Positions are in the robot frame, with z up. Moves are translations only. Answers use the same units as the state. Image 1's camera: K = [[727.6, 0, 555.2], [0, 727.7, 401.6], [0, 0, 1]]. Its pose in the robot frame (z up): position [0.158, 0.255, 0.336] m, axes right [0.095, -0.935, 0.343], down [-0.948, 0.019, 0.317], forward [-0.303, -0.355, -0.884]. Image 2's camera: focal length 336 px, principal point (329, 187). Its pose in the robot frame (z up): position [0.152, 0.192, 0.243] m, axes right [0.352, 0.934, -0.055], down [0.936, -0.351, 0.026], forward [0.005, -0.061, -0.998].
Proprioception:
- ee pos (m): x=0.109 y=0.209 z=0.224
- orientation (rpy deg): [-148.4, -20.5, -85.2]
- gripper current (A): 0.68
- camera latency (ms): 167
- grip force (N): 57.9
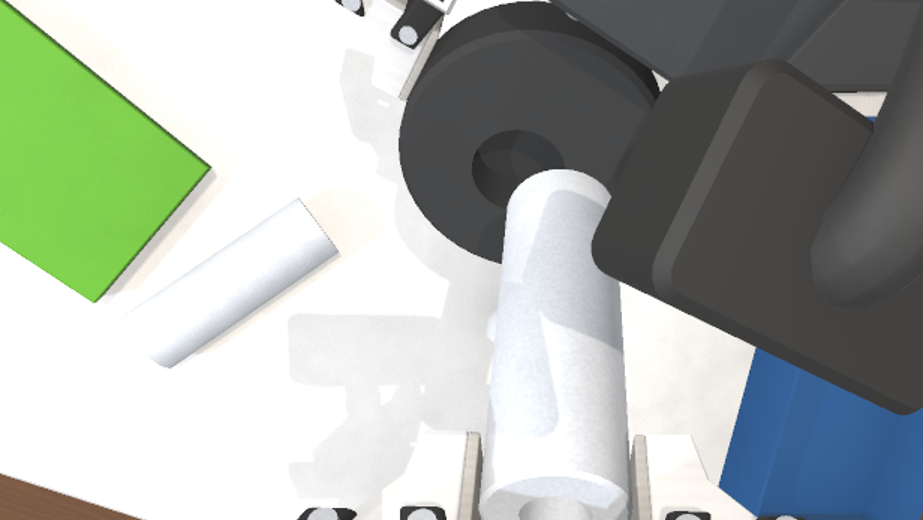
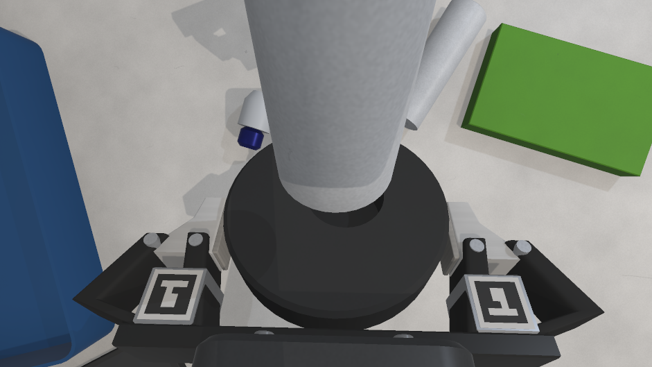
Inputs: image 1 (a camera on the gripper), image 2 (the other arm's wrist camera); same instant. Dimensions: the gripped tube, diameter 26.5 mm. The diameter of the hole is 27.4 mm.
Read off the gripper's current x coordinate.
0.109
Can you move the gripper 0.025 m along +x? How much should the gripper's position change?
x=0.025 y=0.000 z=0.000
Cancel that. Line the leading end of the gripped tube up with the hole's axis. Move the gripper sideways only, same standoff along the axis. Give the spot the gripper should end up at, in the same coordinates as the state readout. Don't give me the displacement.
x=0.097 y=0.217 z=0.213
